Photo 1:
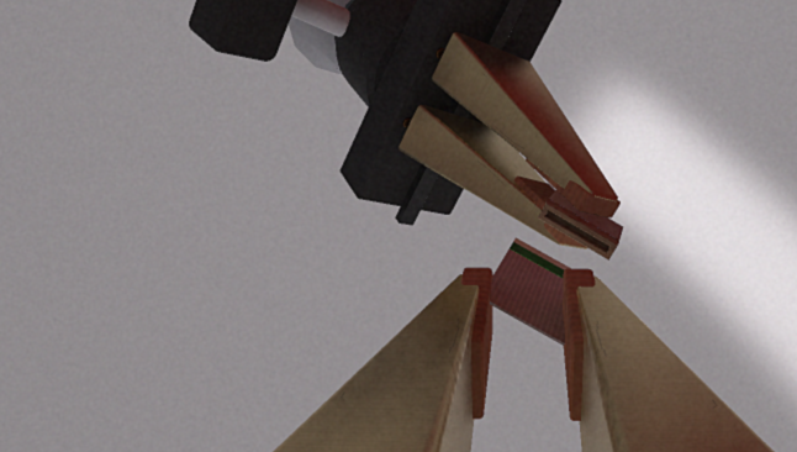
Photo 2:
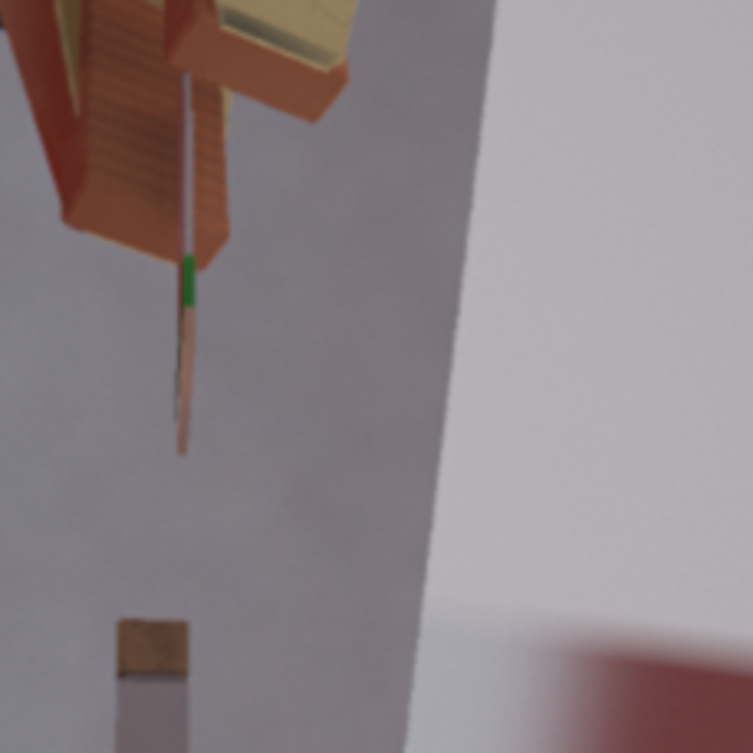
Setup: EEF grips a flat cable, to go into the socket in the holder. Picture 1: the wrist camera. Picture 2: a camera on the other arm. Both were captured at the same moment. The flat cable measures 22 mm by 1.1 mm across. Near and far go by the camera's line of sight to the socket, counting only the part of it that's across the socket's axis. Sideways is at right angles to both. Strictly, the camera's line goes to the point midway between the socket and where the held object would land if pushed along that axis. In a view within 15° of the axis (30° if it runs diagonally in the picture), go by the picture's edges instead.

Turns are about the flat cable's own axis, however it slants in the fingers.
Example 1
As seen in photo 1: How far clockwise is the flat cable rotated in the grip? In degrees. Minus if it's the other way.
27

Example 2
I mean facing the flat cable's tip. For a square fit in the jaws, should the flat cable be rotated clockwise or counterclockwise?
clockwise

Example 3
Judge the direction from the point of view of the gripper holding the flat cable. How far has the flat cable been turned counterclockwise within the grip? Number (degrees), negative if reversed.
-27
